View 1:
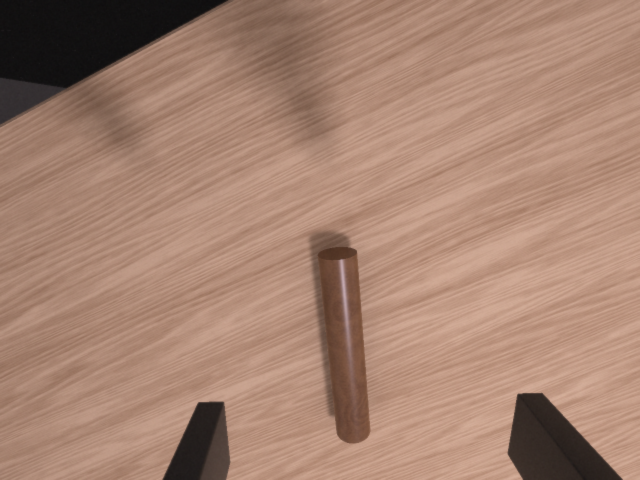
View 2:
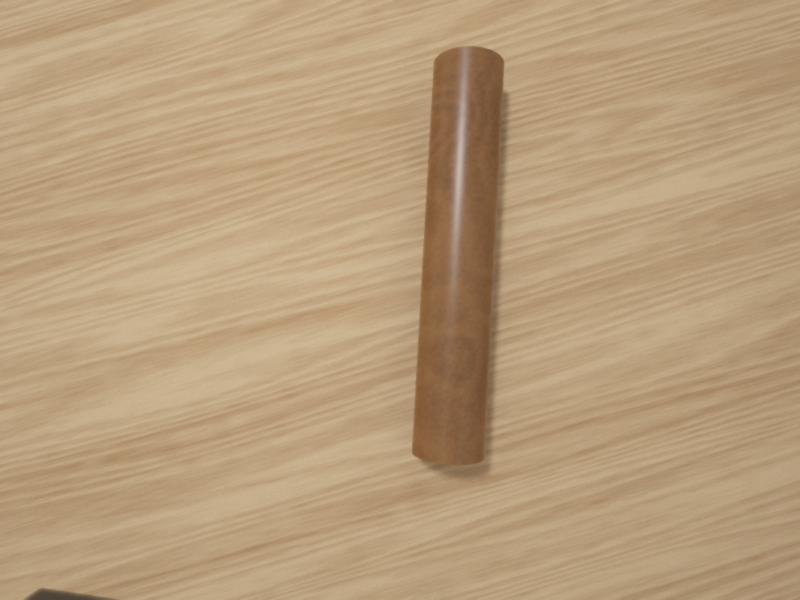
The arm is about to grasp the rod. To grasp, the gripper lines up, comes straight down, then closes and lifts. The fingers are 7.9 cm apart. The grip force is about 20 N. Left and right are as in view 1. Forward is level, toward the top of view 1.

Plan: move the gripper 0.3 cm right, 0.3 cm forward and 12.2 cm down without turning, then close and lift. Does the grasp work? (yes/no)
no

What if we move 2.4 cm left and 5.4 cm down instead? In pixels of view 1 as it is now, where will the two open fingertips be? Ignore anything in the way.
(196, 332) and (388, 327)
